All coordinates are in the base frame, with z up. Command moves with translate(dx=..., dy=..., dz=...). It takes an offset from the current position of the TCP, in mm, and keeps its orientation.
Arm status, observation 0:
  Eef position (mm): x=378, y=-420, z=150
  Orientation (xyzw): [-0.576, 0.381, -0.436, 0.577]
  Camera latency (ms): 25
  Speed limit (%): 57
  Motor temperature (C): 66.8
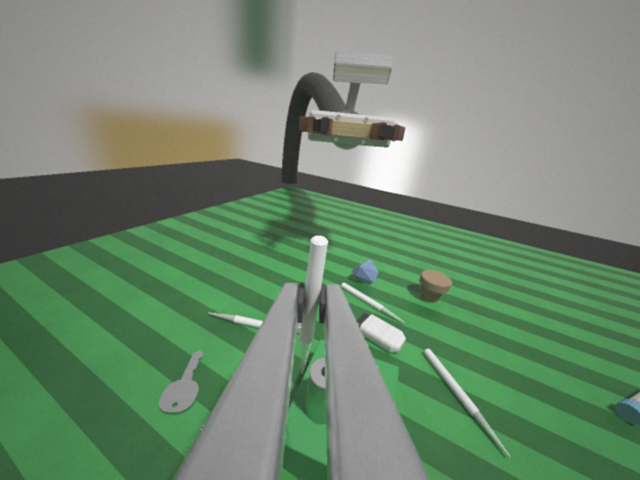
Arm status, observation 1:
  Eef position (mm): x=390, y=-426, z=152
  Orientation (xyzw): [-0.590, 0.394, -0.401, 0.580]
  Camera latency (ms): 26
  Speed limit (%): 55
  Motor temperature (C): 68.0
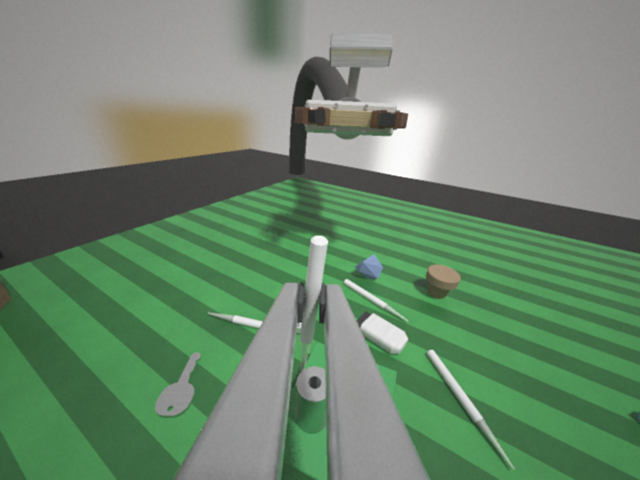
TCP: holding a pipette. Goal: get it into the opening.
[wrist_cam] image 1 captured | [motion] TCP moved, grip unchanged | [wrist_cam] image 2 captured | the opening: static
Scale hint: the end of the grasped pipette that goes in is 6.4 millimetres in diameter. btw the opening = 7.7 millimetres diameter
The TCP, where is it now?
x=390, y=-426, z=152
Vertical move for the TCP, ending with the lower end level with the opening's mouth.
translate(dx=0, dy=0, dz=-4)
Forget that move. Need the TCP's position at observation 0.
x=378, y=-420, z=150
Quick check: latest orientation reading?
[-0.590, 0.394, -0.401, 0.580]
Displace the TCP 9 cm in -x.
translate(dx=-90, dy=0, dz=0)
